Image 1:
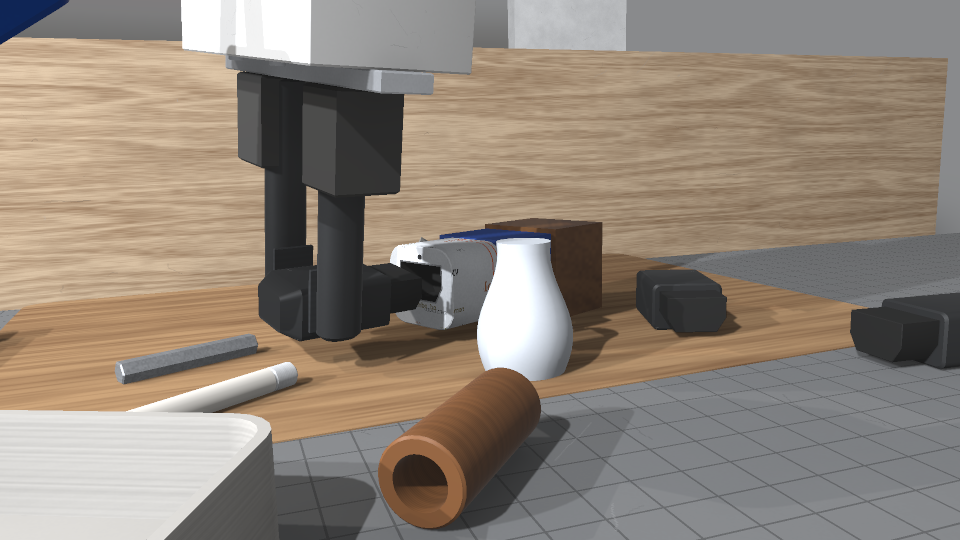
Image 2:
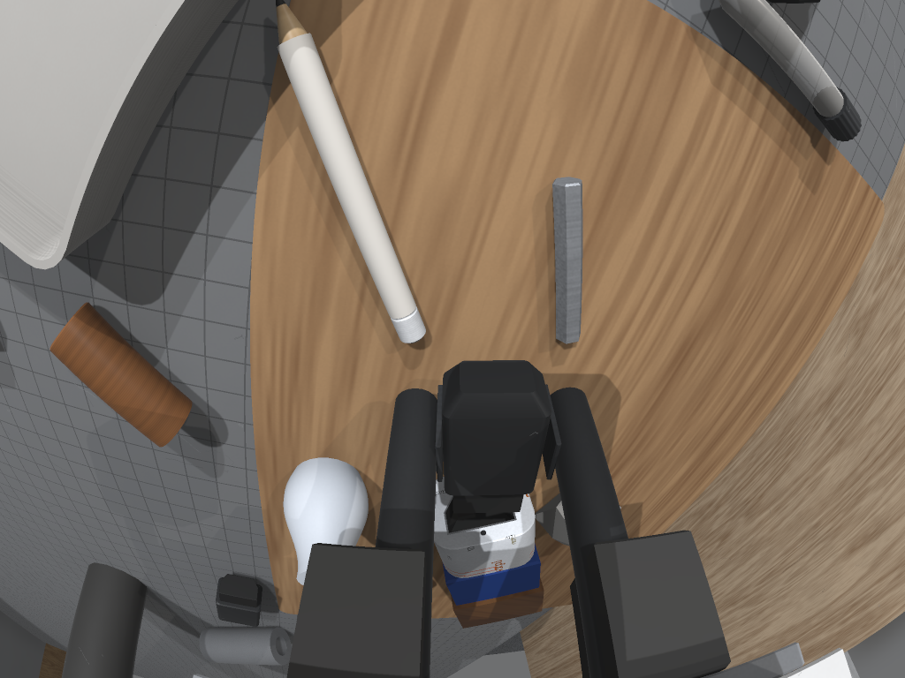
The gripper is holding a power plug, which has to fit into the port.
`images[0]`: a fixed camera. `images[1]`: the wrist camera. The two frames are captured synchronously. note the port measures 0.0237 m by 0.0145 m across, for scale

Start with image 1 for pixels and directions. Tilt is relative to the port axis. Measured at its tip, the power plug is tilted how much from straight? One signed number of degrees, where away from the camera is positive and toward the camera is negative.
-8°
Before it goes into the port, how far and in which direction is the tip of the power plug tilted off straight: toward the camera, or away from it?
8° toward the camera
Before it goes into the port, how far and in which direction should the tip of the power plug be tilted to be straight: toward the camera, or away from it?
8° away from the camera
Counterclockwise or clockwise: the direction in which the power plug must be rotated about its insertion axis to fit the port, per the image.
counterclockwise
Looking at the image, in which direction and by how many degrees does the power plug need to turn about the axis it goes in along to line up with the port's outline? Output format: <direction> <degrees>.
counterclockwise 9
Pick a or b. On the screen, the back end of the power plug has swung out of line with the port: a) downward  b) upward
b
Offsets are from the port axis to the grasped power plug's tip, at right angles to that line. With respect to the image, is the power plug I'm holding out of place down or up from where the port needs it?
down
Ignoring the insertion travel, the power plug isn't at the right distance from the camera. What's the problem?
It's too far from the camera.
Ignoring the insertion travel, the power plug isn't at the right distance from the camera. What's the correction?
Bring it closer to the camera.
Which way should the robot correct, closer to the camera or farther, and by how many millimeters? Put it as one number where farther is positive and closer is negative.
-4 mm
